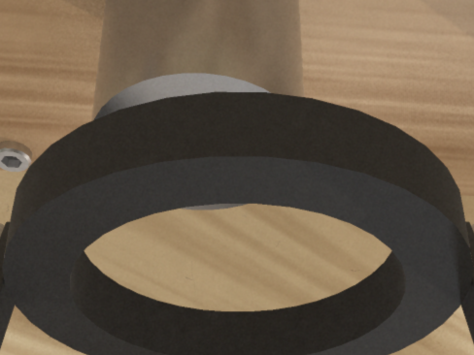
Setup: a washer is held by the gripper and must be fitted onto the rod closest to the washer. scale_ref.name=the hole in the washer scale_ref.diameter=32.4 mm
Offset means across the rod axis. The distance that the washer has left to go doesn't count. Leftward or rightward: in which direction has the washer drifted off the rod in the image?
Rightward
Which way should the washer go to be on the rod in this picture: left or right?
left
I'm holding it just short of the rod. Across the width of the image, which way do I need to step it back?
To the left.
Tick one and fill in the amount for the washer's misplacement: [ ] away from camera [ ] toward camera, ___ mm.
Away from camera, 2 mm
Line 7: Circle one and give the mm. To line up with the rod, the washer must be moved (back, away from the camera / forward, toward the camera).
Forward, toward the camera, 2 mm
